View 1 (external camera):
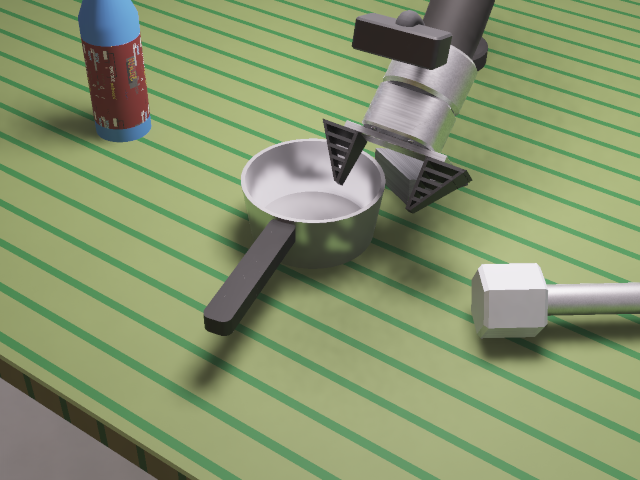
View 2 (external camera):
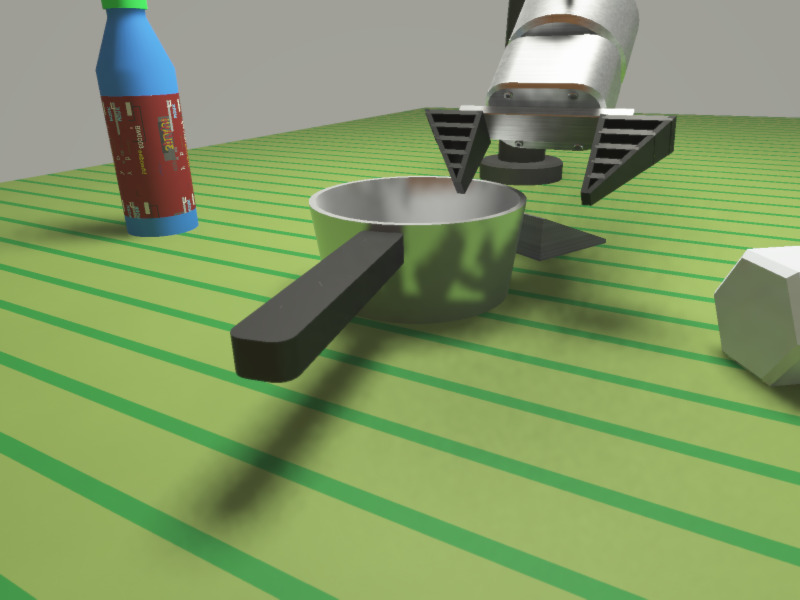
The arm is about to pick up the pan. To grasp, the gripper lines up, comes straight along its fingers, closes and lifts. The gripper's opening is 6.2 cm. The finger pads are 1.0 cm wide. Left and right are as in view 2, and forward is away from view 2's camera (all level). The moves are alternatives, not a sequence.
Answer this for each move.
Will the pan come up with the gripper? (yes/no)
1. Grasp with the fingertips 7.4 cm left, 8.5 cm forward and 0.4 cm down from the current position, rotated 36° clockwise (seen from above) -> no
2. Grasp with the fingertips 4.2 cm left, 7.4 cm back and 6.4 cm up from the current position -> no
